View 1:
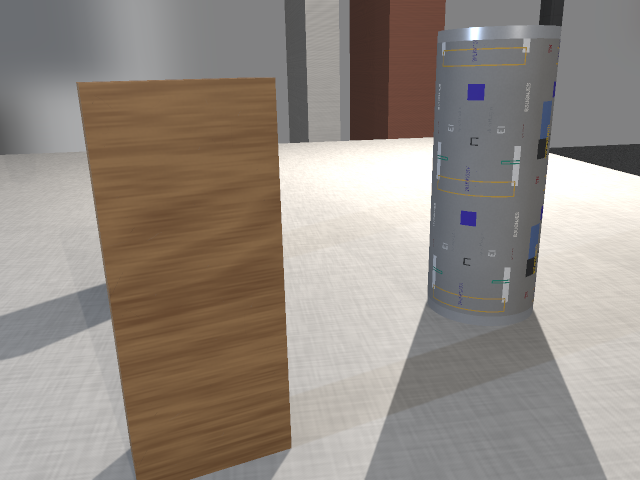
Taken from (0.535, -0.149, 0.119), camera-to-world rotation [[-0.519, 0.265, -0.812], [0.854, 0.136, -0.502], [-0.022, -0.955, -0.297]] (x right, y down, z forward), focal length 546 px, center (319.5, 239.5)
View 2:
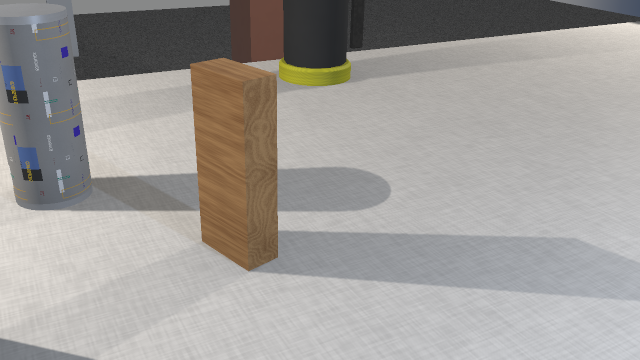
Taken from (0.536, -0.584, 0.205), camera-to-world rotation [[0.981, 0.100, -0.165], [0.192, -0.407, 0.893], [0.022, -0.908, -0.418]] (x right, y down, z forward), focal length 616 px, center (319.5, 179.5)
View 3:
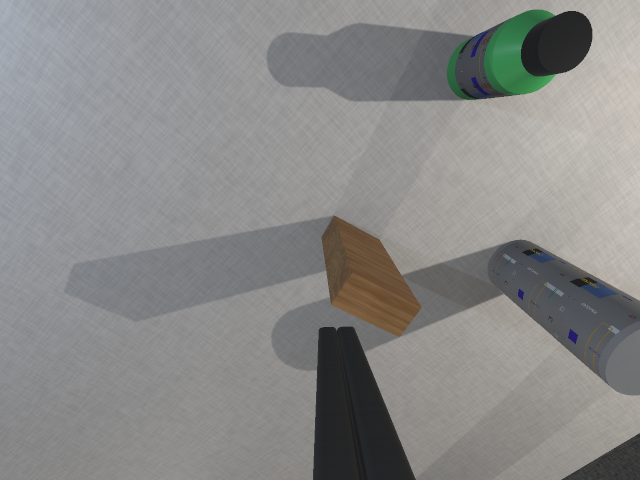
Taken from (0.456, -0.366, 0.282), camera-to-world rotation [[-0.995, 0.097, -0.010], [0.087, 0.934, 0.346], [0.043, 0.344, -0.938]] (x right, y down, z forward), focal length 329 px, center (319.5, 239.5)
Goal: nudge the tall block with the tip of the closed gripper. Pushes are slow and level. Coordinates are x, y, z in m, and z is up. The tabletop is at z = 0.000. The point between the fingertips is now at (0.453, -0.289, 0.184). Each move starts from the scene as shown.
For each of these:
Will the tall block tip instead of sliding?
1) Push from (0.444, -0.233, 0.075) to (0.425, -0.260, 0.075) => Yes.
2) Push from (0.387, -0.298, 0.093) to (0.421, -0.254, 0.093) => Yes.
